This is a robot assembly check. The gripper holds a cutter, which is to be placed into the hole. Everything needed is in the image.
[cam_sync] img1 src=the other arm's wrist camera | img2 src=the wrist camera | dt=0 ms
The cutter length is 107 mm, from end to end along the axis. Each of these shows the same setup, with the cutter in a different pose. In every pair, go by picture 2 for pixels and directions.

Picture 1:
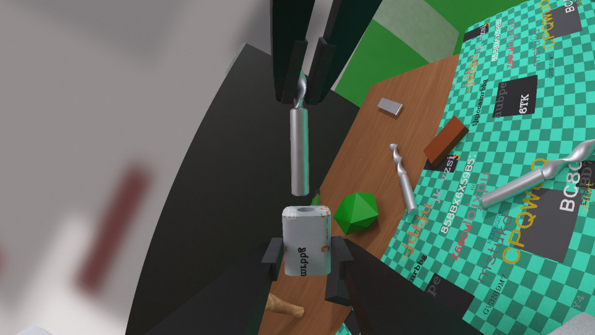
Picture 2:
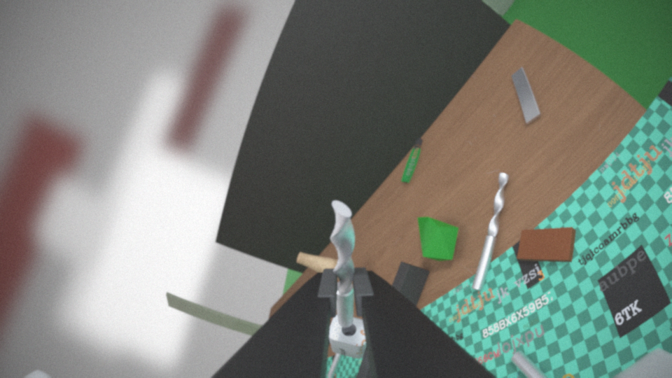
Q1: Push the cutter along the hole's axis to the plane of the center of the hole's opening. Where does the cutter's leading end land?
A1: [345, 325]

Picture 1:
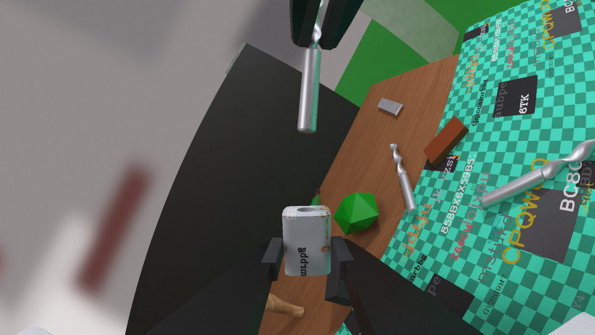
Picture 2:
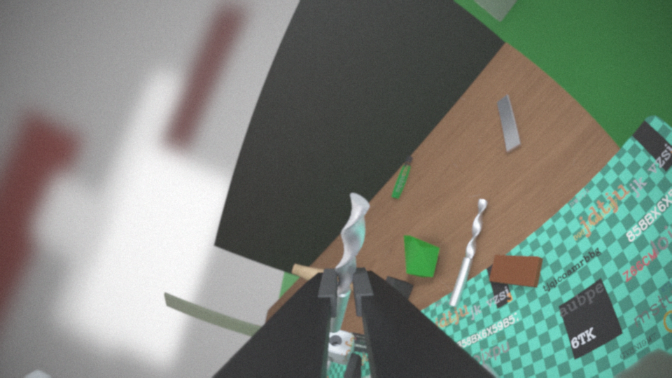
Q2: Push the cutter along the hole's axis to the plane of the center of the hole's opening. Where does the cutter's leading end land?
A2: [335, 345]

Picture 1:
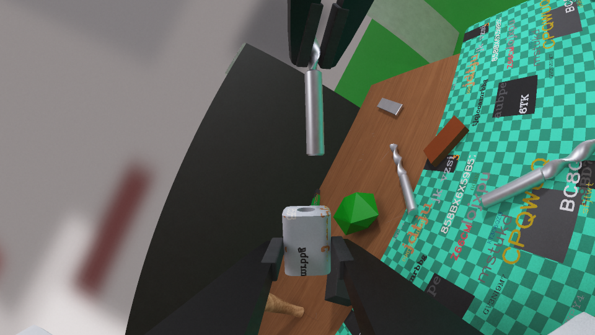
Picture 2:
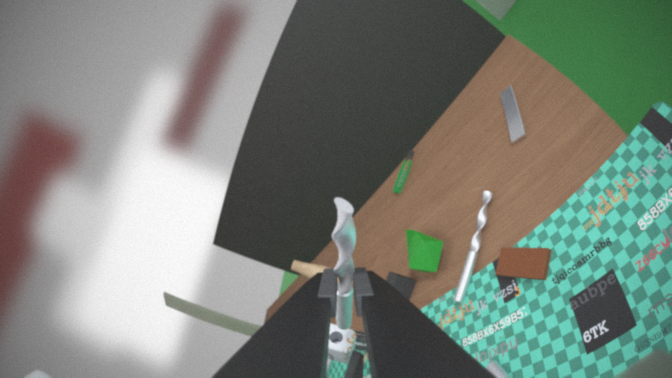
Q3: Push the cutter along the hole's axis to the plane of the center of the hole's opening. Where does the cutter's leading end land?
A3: [344, 337]

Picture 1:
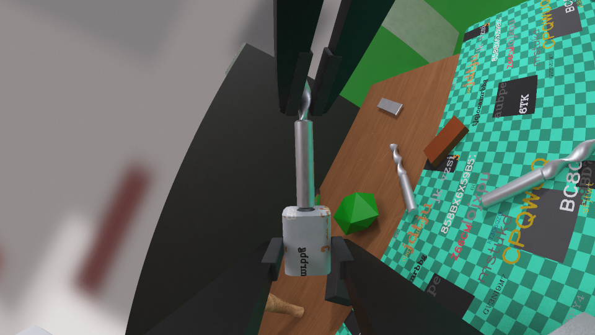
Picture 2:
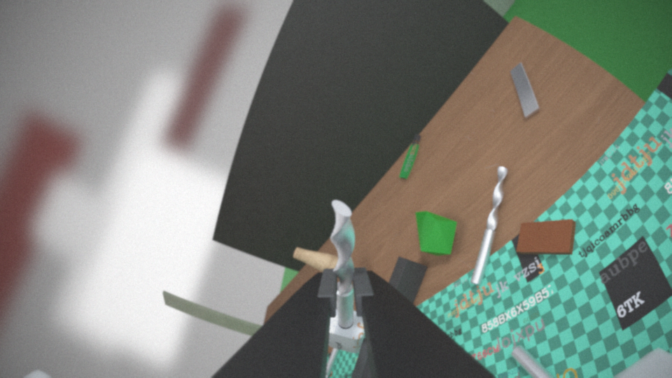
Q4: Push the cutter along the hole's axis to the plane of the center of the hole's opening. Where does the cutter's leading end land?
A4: [345, 322]

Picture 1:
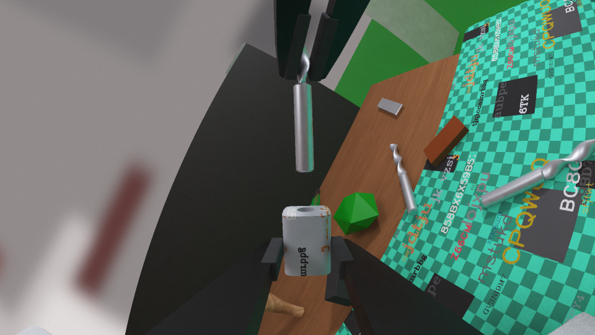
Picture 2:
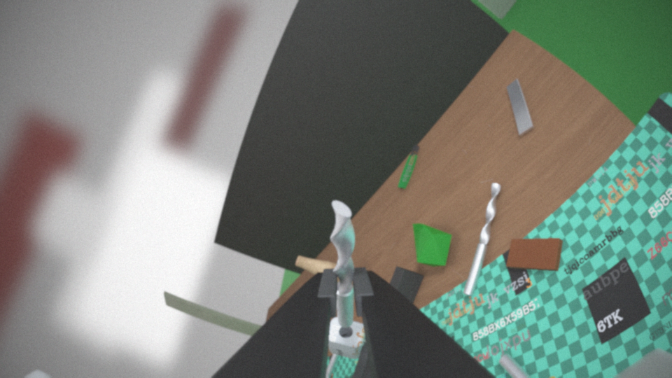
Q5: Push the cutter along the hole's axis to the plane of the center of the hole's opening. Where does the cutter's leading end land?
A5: [345, 331]
